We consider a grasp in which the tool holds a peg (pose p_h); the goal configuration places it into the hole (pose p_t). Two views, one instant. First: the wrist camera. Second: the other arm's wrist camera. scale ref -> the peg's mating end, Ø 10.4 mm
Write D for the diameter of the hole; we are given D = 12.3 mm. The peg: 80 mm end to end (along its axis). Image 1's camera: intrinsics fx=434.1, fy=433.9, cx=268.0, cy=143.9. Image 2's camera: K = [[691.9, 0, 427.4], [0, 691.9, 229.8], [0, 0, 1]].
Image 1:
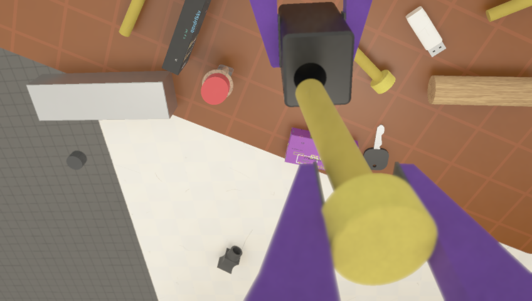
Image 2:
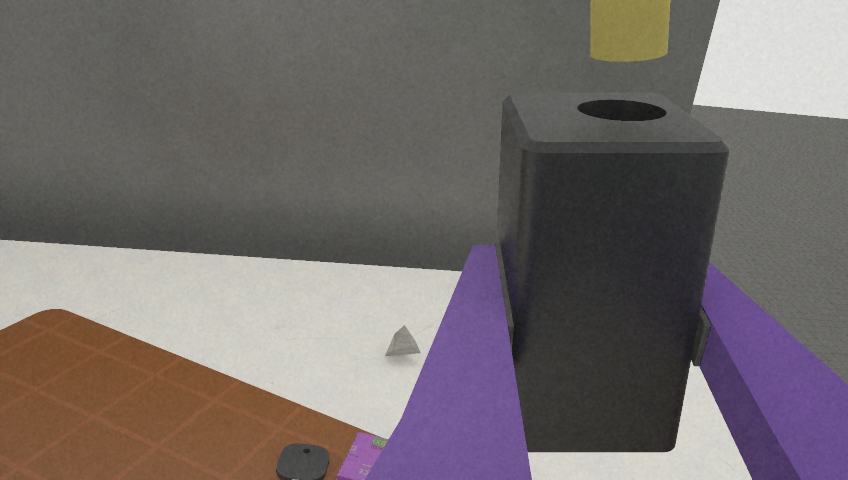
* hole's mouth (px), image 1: (310, 78)
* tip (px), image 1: (309, 92)
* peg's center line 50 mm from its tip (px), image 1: (345, 167)
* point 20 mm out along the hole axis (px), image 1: (315, 101)
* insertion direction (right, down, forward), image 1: [-0.01, -0.51, 0.86]
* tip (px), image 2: (628, 53)
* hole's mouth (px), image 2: (621, 109)
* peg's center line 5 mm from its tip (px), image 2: (629, 16)
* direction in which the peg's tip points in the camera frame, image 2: [0.09, 0.90, 0.42]
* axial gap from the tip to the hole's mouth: 7 mm
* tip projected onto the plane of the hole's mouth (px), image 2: (622, 105)
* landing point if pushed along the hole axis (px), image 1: (307, 84)

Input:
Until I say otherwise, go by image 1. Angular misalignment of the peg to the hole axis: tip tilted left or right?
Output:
left

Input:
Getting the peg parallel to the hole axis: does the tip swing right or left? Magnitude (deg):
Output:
right, 5°
